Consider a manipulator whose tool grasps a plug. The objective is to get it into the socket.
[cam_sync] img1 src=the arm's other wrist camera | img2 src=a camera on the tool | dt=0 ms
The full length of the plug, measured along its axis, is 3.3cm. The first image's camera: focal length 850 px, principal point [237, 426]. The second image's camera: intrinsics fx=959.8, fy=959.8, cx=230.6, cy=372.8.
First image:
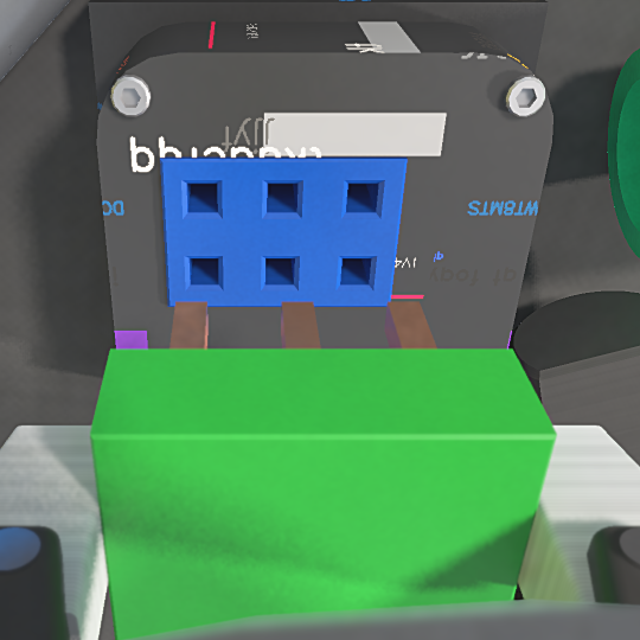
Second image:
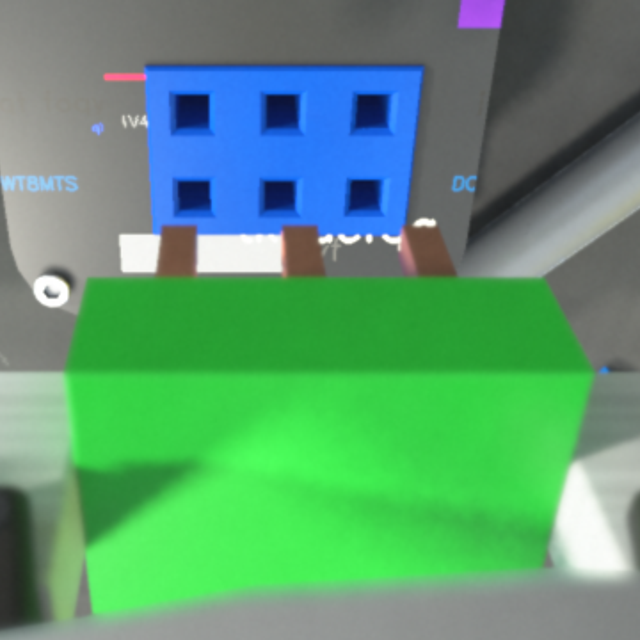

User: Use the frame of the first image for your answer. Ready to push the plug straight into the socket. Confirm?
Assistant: Yes. It's lined up and straight, so push it straight in.
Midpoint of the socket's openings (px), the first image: [281, 237]
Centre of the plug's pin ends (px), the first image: [294, 360]
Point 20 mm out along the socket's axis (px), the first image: [287, 297]
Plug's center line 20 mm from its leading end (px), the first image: [305, 464]
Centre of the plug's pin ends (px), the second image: [296, 292]
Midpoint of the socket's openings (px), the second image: [281, 156]
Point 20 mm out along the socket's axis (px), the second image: [289, 222]
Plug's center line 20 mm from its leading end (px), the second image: [309, 408]
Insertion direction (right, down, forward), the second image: [0.00, -0.57, 0.82]
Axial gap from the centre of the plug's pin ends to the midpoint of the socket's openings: 36.5 mm
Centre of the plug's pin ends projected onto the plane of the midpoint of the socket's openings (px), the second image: [281, 156]
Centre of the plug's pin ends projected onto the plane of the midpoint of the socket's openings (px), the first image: [281, 237]
